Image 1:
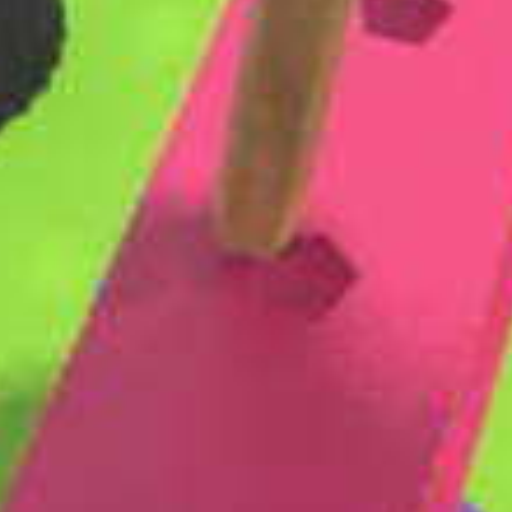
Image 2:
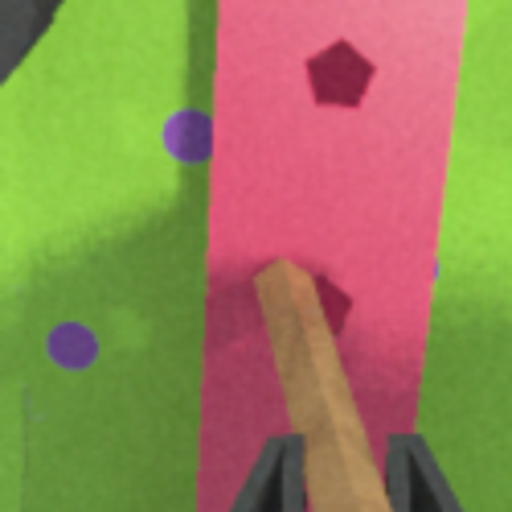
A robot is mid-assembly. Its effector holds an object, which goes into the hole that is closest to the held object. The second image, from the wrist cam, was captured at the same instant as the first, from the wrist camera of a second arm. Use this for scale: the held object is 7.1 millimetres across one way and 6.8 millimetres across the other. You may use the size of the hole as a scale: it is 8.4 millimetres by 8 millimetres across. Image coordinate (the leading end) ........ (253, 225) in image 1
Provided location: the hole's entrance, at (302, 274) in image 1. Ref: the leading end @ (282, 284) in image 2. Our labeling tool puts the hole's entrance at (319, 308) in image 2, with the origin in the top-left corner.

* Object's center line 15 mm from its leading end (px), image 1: (278, 109)
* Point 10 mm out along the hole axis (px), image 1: (303, 195)
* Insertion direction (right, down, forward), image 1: [-0.04, 0.65, 0.75]
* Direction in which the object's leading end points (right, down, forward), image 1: [-0.18, 0.62, 0.77]
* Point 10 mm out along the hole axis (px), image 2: (318, 338)
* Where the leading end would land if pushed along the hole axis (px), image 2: (282, 282)
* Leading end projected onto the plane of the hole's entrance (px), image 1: (253, 229)

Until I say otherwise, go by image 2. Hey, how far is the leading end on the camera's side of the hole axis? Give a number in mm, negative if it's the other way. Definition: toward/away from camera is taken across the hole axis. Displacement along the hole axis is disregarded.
+3

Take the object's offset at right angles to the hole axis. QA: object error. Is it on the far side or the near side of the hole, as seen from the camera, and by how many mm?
Near side, 3 mm

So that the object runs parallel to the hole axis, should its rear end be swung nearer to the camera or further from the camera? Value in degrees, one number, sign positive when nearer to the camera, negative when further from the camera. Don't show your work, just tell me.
0

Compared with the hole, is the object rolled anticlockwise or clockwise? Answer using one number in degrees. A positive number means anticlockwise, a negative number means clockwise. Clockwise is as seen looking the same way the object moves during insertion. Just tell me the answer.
+5

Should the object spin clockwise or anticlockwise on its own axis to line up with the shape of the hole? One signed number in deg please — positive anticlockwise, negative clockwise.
-5

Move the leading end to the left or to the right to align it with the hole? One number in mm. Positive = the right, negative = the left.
+5

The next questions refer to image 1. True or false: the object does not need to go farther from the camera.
True

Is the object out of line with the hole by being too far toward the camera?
No
